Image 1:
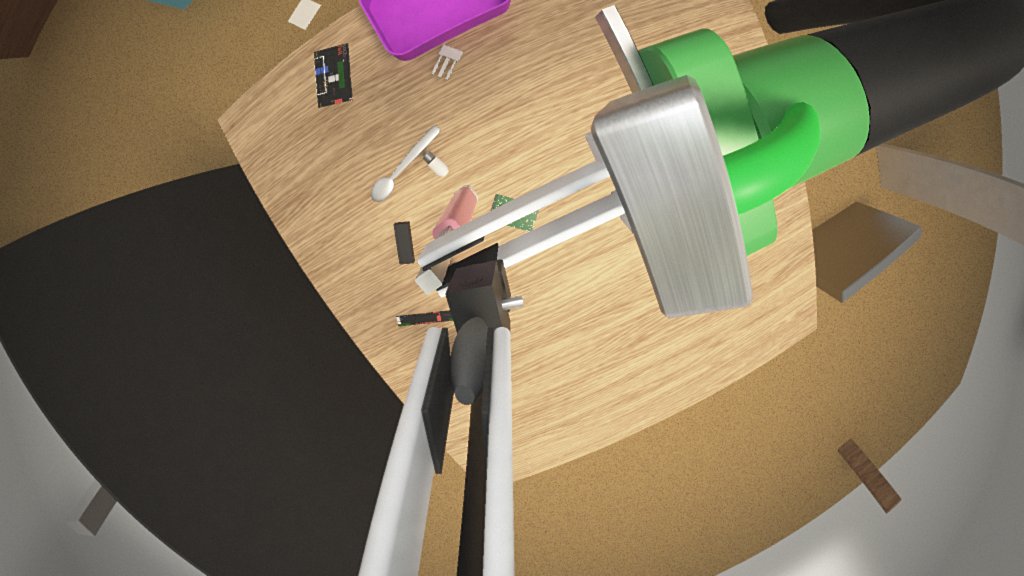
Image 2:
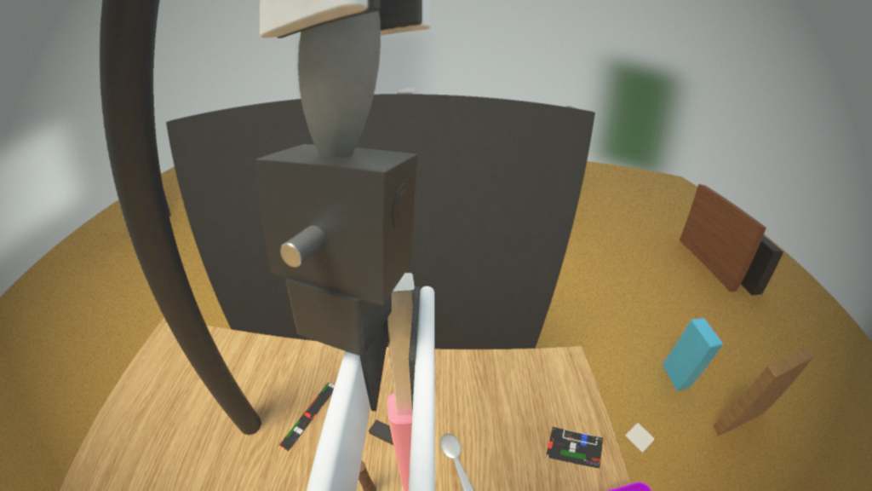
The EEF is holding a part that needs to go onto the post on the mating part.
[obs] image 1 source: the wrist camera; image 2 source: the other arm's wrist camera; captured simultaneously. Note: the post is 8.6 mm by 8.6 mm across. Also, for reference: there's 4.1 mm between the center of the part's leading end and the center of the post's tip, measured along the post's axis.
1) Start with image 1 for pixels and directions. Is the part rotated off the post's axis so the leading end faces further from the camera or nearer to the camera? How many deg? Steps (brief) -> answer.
If it were straight, the part would be seen about 26° from end-on
It's seen about 22° from end-on
Its rear end leans 26 - 22 = 4° nearer to the camera, so its leading end points further from the camera
=> 4° further

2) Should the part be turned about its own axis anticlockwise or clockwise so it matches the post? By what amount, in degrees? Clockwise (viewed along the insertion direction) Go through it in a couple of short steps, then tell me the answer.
Across its leading end, its midline runs from (467, 285) to (507, 277)
Matched to the post, that would run from (470, 292) to (503, 270)
So it's rolled about 23° clockwise
=> 23° anticlockwise

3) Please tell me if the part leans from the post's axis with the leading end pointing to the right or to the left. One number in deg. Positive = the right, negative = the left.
+3

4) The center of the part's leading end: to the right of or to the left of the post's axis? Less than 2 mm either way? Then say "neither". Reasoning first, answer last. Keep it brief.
Leading end at (487, 281), post at (428, 282)
Gap along the axis ≈ 4.1 mm
Pushed straight on, it lands at (487, 277)
Its miss has a component of 55.9 px to the right
Scale that way ≈ 2.5 px/mm
Offset = 55.9 / 2.5 = 22.4 mm
=> Right

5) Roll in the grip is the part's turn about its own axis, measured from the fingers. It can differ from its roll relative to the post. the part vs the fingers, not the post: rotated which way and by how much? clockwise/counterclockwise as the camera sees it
counterclockwise, 12°

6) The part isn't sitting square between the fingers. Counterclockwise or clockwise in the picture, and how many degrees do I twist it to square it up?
Clockwise, 12°

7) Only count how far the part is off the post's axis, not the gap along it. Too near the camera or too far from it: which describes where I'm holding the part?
Too near the camera.

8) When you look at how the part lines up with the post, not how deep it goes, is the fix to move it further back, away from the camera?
Yes
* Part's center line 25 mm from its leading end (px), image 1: (481, 310)
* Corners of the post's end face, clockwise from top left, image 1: (413, 280), (429, 268), (443, 284), (427, 295)
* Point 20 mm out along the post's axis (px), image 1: (418, 306)
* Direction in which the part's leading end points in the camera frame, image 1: [0.02, -0.39, 0.92]
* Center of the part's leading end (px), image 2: (345, 322)
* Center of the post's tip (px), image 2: (397, 281)
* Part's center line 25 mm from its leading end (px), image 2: (337, 213)
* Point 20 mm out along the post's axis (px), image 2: (394, 214)
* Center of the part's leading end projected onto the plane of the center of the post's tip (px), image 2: (348, 336)
